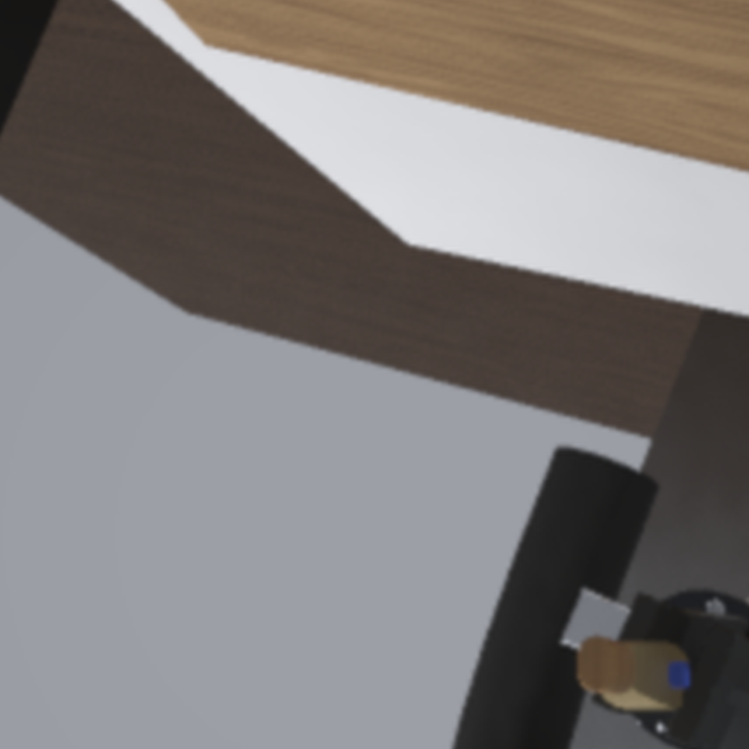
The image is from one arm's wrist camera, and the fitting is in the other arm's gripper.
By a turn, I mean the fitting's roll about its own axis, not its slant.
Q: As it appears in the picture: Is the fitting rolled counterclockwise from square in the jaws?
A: yes

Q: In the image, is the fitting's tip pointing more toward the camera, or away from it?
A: toward
